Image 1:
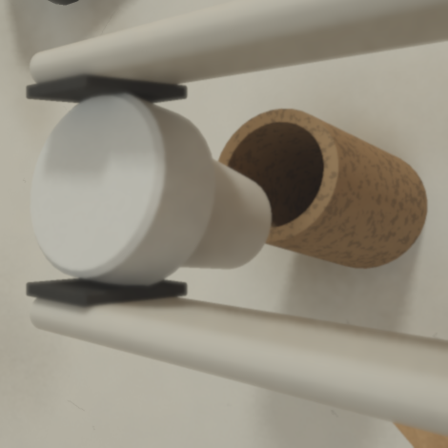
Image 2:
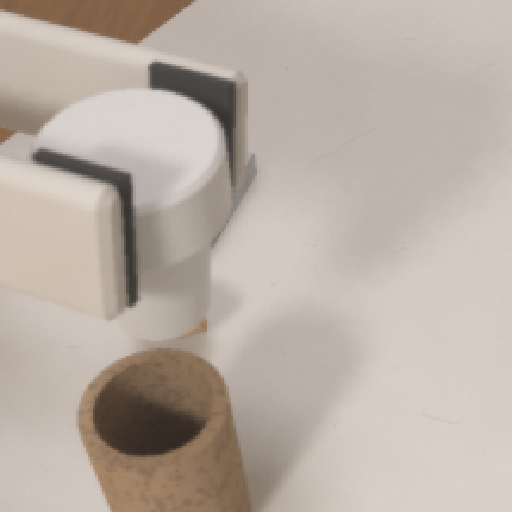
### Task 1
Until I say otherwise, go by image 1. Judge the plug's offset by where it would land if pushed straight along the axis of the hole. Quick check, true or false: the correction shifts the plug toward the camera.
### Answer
False
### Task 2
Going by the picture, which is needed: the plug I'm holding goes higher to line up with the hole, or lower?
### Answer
higher
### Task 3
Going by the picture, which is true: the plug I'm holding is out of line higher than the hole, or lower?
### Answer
lower
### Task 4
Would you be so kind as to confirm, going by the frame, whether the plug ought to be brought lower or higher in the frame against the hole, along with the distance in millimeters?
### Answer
Higher, 12 mm
